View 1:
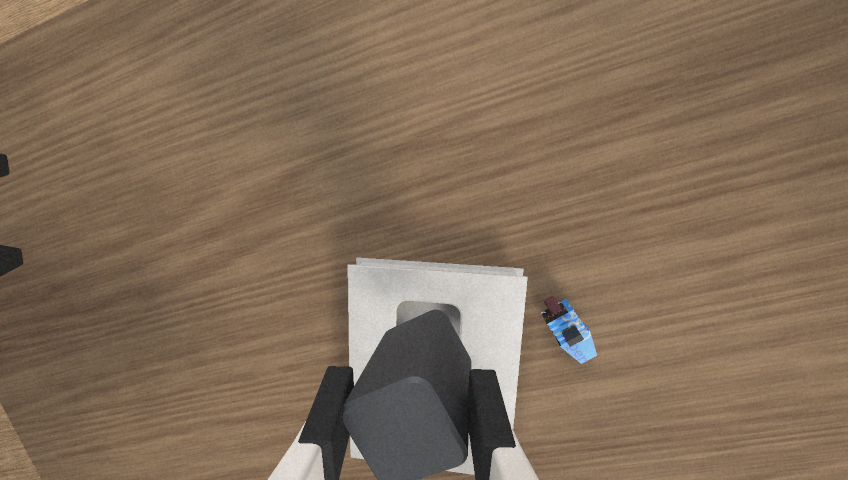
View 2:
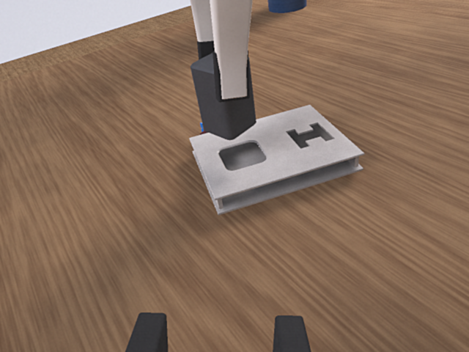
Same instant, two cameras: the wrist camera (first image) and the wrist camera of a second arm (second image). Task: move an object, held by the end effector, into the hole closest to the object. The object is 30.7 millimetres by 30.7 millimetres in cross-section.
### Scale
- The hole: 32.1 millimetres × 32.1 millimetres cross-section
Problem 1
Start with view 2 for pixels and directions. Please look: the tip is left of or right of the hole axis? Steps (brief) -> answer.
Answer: Tip at (230, 126), hole at (241, 154)
Gap along the axis ≈ 24.6 mm
Pushed straight in, it lands at (234, 154)
Its miss has a component of 7.0 px left
Scale that way ≈ 1.3 px/mm
Offset = 7.0 / 1.3 = 5.4 mm
Answer: left

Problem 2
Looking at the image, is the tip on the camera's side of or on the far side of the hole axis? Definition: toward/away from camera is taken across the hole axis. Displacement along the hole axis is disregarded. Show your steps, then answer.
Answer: View 2: tip at (230, 126), hole at (241, 154)
View 1: tip at (427, 349), hole at (427, 333)
Let g be the gap along the axis, d the offset away from view 2's camera, and s the offset to the right in view 2
s ≈ -5.4 mm
In view 2 it looks 21.3 mm out along the axis: 0.83 g + 0.56 d + 0.01 s = 21.3
In view 1 it looks 1.8 mm across the axis (right is positive): 1.0 d = 1.8
Solving: g = 24.5 mm, d = 1.8 mm
Answer: far side

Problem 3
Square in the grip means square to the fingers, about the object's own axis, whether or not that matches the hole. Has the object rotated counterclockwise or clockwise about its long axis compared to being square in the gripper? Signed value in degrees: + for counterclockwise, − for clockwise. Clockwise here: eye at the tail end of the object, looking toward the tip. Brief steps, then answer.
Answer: Across its tip, its midline runs from (216, 135) to (242, 118)
Square in the fingers, that would run from (211, 131) to (248, 121)
So it's rolled about 30° counterclockwise
Answer: 30

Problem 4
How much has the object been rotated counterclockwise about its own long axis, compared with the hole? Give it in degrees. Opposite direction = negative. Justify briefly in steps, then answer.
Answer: Across its tip, its midline runs from (216, 135) to (242, 118)
Matched to the hole, that would run from (211, 131) to (248, 121)
So it's rolled about 31° counterclockwise
Answer: 31
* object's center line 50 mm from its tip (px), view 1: (401, 436)
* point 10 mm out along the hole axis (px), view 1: (424, 343)
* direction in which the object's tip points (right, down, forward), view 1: [0.15, -0.19, 0.97]
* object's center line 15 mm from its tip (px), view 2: (227, 108)
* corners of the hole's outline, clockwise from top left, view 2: (216, 149), (254, 139), (268, 159), (227, 171)
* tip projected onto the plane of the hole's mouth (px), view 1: (433, 324)

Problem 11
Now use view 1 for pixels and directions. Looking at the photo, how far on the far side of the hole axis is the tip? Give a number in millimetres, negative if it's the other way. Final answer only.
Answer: -5.4

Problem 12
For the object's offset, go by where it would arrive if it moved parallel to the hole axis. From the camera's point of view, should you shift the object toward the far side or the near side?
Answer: The far side
